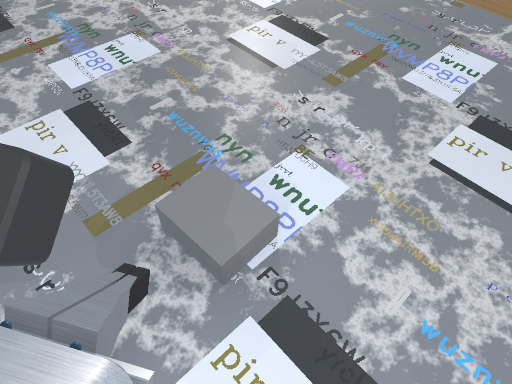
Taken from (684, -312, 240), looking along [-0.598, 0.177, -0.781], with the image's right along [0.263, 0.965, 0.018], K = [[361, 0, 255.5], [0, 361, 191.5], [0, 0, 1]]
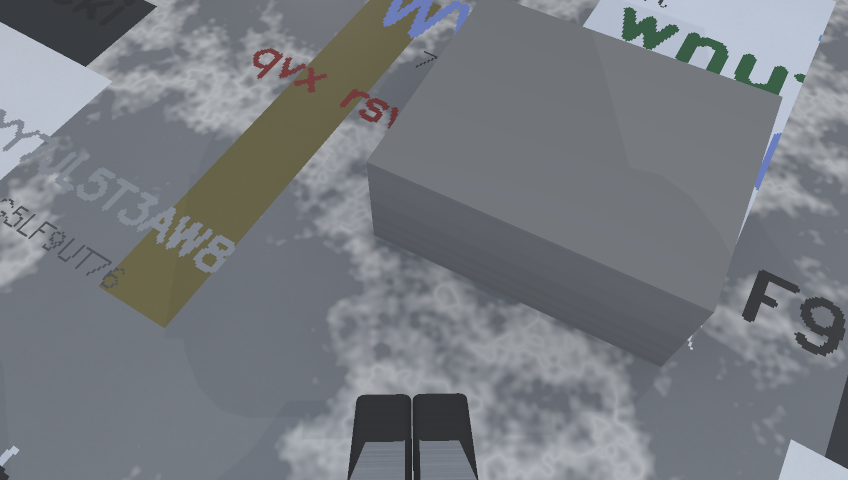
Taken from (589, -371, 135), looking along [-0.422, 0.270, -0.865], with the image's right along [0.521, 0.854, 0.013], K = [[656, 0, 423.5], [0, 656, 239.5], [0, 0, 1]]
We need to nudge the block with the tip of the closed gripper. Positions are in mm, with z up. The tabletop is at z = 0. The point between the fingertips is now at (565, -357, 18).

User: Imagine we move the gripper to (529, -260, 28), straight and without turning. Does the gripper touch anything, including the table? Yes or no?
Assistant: Yes

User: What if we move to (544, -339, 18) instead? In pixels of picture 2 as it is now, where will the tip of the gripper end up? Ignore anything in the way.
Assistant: (435, 299)
